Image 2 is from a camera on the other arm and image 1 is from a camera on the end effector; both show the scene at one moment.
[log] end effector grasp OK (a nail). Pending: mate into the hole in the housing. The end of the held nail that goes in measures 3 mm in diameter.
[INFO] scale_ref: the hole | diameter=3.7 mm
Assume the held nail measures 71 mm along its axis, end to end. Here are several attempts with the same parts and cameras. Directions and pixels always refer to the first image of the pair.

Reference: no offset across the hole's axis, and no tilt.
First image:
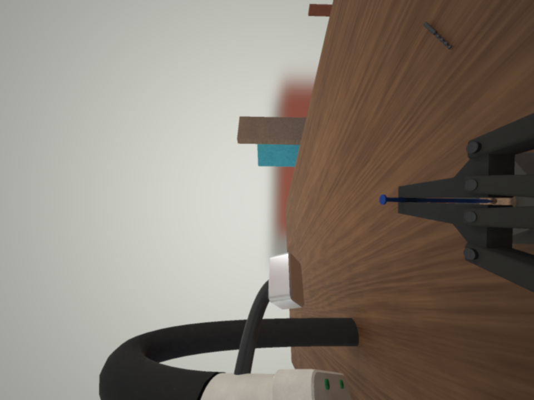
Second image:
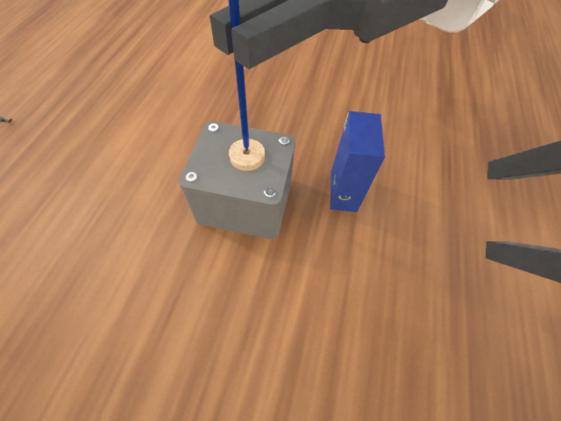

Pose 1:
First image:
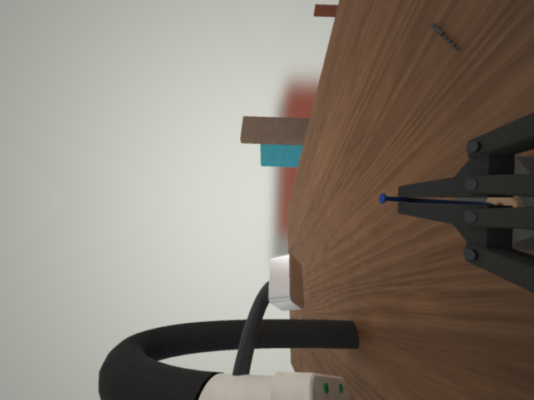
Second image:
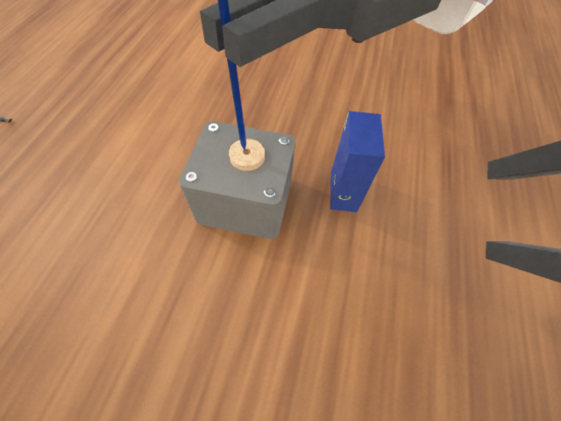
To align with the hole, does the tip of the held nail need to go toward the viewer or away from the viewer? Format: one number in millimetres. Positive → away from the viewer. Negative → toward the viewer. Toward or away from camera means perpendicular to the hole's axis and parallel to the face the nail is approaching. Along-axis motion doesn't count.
-1

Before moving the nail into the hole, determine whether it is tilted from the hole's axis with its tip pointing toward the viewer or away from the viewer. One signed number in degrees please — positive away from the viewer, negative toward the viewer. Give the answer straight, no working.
-1

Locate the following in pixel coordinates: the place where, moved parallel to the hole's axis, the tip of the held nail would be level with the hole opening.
(497, 205)

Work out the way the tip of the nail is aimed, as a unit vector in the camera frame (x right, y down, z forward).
[1.00, 0.06, -0.02]

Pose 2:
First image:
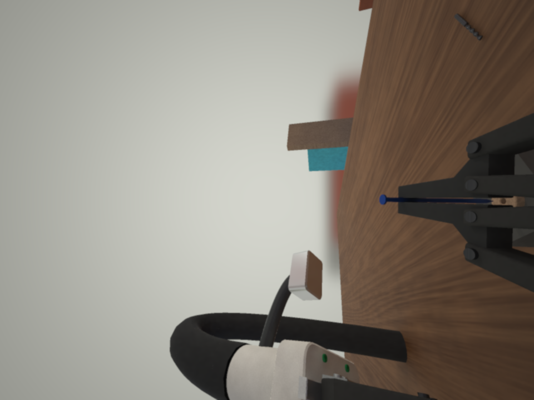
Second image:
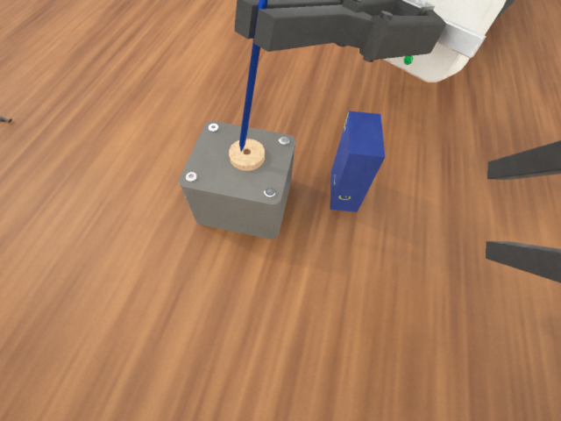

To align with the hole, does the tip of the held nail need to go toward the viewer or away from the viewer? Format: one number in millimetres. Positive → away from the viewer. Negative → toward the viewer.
-3

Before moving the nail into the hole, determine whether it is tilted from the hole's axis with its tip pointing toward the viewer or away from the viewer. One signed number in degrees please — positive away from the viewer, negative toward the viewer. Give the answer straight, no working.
16

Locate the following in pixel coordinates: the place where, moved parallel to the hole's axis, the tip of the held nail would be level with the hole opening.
(497, 201)

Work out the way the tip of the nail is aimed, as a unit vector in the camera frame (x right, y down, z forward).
[1.00, 0.01, 0.01]
